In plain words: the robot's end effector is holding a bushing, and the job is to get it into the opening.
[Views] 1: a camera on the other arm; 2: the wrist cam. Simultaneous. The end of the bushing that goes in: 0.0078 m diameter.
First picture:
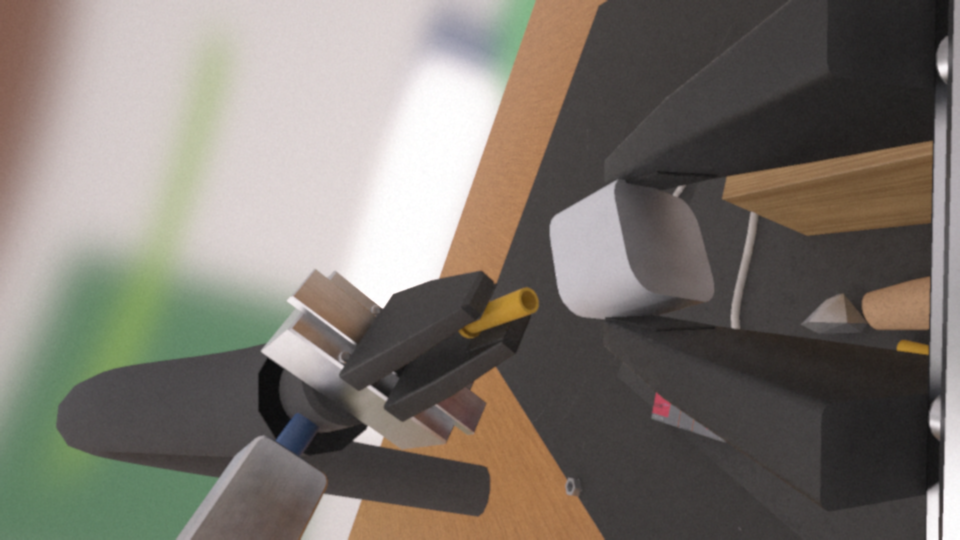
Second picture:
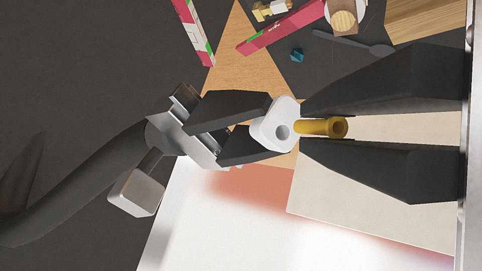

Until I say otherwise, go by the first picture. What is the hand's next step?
Move the bushing 4 mm toward the top of the picture. Then push it straight in.

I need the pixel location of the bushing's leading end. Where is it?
(528, 300)

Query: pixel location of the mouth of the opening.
(580, 262)

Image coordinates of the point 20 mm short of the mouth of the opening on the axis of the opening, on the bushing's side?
(528, 285)

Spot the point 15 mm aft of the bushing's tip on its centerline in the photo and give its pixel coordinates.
(497, 312)

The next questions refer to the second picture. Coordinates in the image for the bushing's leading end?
(299, 126)

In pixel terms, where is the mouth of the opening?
(283, 132)

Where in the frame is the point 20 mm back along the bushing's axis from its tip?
(322, 127)

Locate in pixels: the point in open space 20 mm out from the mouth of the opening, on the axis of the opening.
(299, 133)

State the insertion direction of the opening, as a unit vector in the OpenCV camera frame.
[-0.29, -0.04, 0.96]

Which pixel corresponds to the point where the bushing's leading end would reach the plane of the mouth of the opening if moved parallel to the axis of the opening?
(280, 126)

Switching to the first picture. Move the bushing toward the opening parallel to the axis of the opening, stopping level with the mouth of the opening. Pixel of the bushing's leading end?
(587, 276)
